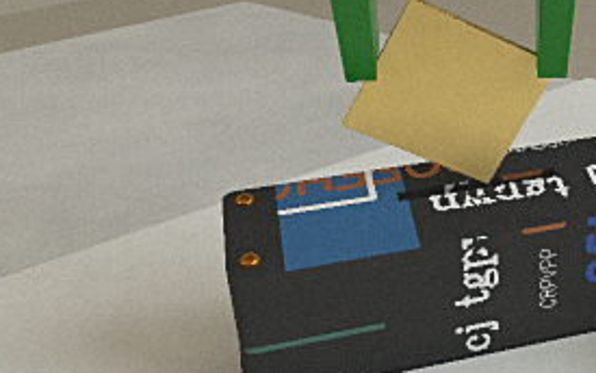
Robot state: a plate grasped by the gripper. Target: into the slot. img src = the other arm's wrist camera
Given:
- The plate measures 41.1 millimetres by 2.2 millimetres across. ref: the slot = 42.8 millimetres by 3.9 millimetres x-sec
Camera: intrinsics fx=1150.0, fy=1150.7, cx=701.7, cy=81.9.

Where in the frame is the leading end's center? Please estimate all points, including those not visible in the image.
[416, 153]
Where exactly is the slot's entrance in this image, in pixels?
[478, 184]
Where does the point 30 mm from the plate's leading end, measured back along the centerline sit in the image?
[470, 60]
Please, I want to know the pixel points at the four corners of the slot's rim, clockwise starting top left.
[396, 192], [553, 167], [557, 176], [398, 201]
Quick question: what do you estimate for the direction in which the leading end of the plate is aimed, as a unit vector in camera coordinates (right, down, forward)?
[-0.52, 0.81, 0.28]
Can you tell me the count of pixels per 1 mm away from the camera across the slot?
2.3
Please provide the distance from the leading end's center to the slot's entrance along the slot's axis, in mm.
11 mm
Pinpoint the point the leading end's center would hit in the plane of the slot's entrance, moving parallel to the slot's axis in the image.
[419, 188]
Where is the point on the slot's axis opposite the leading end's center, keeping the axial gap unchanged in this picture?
[477, 150]
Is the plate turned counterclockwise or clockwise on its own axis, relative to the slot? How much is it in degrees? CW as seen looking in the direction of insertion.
Clockwise, 11.2 degrees
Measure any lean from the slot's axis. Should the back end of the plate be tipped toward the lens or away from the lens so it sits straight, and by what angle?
Toward the lens, 6.5°
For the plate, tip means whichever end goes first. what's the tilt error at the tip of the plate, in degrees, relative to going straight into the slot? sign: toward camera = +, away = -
+6.5°
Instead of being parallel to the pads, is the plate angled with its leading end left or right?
Left
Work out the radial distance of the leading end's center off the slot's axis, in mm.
16 mm
